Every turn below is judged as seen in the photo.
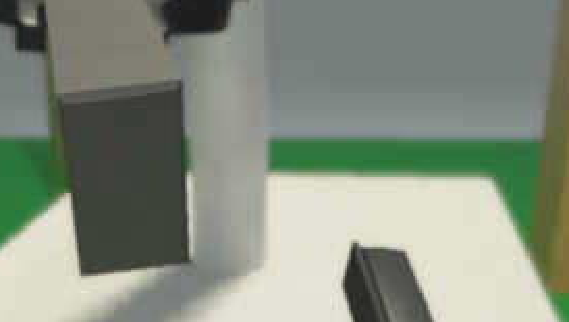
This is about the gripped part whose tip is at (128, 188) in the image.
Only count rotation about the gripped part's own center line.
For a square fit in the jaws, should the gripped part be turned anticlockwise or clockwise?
clockwise

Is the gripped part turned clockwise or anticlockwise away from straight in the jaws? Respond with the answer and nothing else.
anticlockwise
